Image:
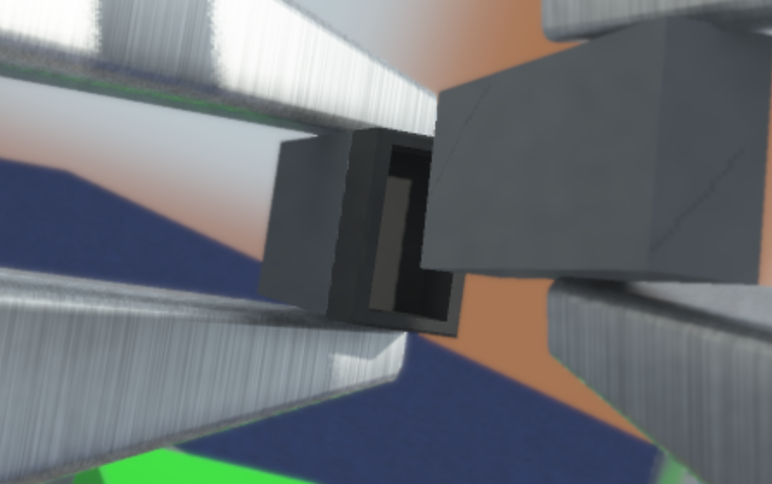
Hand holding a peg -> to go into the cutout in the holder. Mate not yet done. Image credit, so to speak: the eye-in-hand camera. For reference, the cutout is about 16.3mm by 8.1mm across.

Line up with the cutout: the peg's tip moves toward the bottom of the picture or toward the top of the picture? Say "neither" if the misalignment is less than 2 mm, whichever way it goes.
down
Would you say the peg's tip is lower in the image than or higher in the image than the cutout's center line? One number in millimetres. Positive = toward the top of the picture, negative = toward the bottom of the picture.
4.7
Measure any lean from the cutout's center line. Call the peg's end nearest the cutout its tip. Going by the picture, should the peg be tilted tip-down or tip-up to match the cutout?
tip-up
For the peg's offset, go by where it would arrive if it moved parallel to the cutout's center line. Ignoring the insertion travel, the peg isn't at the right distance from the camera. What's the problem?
It's too far from the camera.
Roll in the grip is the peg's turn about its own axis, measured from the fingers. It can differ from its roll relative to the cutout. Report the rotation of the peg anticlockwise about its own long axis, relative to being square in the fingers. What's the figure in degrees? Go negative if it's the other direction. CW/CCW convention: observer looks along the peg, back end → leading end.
-10.2
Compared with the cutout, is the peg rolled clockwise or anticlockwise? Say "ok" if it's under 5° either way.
ok
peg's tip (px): x=470, y=184
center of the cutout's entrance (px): x=419, y=233
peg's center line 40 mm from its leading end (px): x=711, y=149
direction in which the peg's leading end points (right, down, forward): [-0.29, 0.11, 0.95]
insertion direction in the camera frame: [-0.28, 0.06, 0.96]
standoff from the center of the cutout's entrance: 10.5 mm
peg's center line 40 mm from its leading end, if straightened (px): x=707, y=181
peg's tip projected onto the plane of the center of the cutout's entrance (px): x=430, y=185
